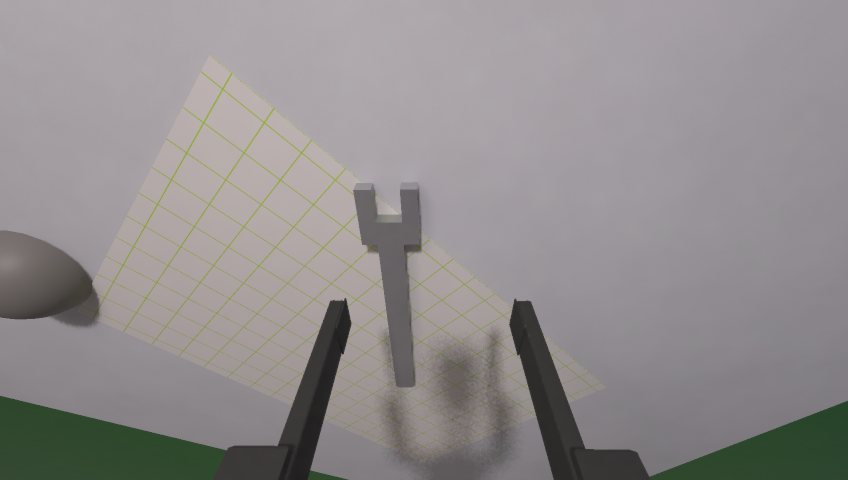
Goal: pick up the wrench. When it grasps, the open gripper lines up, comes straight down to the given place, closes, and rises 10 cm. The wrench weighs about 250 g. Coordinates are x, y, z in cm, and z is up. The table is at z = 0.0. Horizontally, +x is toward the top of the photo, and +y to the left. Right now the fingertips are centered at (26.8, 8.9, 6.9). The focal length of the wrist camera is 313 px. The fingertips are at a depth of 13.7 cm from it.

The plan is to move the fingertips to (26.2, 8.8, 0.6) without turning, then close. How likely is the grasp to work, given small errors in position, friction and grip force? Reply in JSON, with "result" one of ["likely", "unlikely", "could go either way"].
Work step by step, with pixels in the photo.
Open fingertips: (372, 240) and (488, 240)
Their height above the table: 0.6 cm
Way in: a finger hits the wrench at (371, 244).
Answer: {"result": "unlikely"}

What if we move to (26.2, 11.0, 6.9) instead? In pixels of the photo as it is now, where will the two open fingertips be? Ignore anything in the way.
(303, 320) and (461, 320)

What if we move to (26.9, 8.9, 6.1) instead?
(352, 297) and (508, 297)
